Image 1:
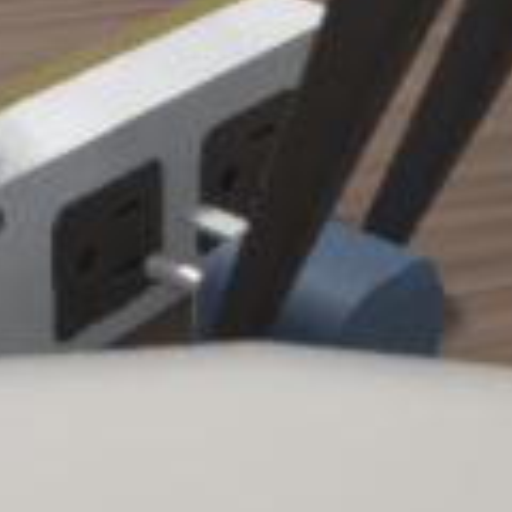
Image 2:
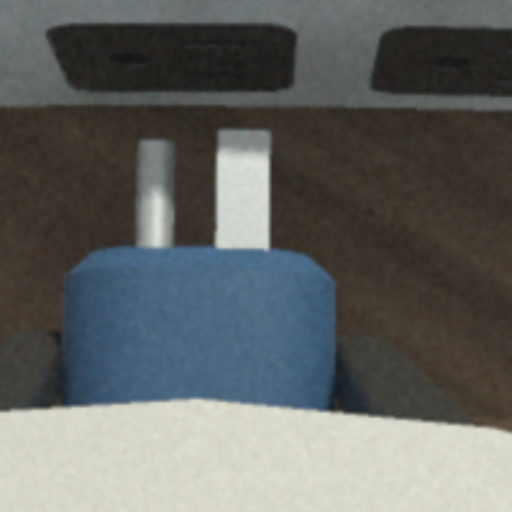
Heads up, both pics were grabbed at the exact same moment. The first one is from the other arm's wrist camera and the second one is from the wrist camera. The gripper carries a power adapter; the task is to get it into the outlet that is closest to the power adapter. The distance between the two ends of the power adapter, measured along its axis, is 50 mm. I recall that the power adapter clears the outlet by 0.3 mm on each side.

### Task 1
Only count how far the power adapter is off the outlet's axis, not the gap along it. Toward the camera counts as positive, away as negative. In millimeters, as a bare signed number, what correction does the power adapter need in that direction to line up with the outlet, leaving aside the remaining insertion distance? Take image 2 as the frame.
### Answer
-2.4

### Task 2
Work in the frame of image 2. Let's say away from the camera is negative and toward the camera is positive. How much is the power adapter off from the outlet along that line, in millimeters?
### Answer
+2.4 mm

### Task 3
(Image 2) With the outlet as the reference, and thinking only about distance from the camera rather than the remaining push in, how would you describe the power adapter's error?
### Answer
Closer to the camera than the target

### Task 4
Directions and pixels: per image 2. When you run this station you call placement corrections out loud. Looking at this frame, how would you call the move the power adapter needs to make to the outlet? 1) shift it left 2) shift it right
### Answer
1
